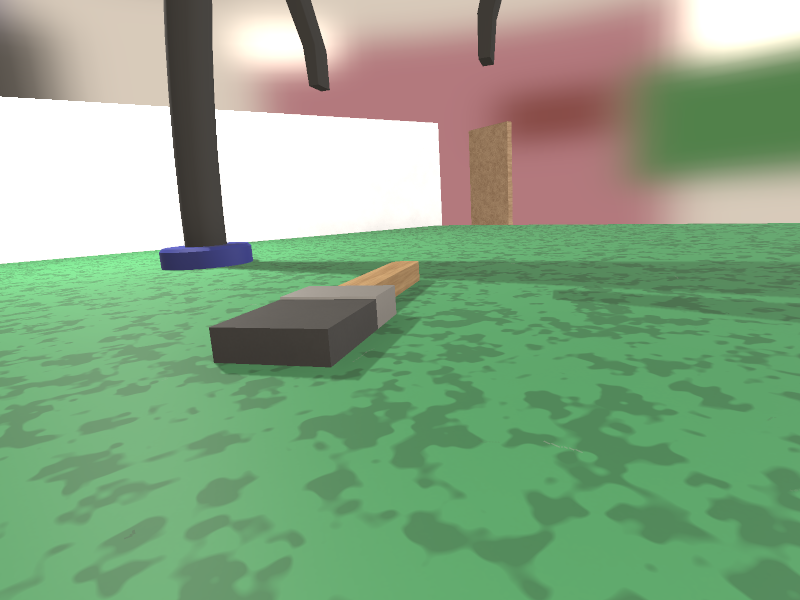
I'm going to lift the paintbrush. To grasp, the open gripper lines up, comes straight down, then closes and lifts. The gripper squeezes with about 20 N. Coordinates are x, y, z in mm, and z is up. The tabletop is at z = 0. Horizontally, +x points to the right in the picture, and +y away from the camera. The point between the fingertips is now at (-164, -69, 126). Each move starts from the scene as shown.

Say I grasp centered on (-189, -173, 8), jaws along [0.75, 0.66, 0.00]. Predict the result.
A finger hits the paintbrush on the way in.

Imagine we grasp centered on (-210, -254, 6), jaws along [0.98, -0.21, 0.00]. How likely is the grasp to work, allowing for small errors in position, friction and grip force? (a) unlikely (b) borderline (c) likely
a

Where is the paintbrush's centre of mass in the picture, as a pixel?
(351, 300)
